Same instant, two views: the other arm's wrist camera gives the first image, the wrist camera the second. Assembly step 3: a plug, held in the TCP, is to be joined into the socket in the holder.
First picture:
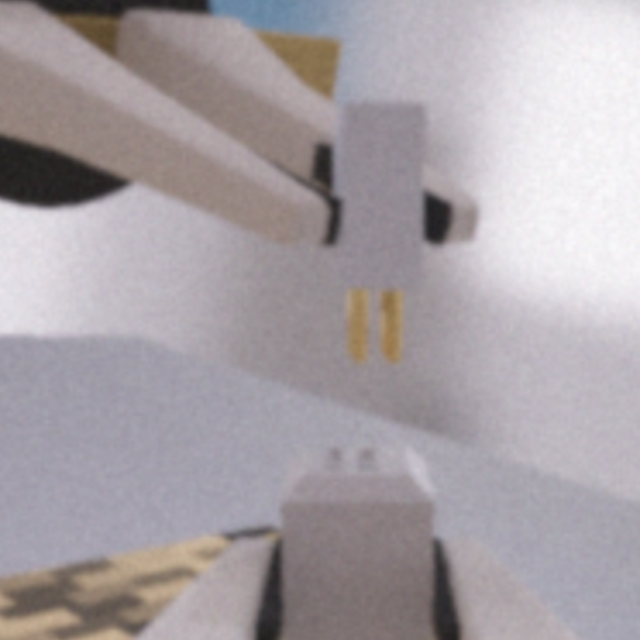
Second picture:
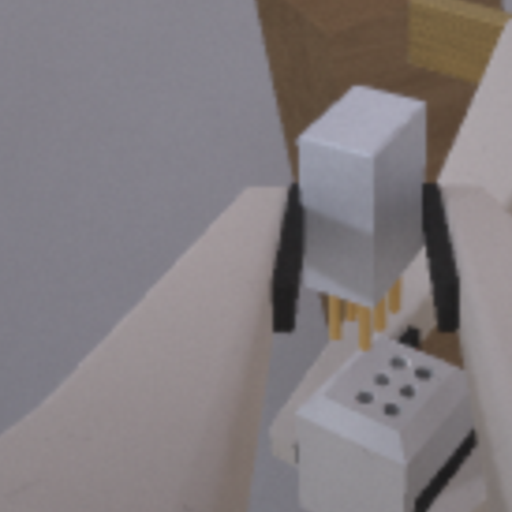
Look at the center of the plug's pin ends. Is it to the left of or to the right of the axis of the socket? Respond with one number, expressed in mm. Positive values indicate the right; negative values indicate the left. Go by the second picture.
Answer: -3.4

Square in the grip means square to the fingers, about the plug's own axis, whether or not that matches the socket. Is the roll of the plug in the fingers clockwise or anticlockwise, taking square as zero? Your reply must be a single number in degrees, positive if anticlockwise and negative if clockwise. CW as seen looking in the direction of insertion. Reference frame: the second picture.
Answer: -28

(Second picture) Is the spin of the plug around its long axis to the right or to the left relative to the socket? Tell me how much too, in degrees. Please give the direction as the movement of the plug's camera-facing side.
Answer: 5° right

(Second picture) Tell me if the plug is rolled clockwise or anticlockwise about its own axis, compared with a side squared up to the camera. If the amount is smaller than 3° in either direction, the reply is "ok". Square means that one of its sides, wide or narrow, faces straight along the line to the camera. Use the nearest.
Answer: clockwise

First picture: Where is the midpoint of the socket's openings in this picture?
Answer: (350, 458)

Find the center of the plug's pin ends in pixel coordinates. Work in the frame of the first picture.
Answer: (373, 357)

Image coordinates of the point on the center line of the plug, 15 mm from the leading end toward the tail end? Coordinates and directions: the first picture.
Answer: (376, 213)

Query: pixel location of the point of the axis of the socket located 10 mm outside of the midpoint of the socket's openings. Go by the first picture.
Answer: (350, 363)

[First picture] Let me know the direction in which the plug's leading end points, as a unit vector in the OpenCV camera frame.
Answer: [-0.02, 0.99, 0.14]

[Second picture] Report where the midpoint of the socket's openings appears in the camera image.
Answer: (395, 384)

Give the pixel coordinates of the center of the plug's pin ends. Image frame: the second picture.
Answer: (365, 322)

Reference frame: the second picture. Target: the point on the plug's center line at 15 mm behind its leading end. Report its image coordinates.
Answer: (364, 211)

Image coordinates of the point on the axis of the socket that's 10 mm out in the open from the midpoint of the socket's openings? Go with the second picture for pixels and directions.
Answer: (396, 320)

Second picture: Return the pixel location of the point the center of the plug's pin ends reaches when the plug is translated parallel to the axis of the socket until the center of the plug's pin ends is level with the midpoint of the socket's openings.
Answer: (365, 389)

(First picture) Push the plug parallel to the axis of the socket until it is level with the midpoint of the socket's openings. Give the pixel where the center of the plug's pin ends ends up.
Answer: (373, 453)

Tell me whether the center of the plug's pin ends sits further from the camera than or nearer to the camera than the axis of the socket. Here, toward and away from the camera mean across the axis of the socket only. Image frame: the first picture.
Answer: further
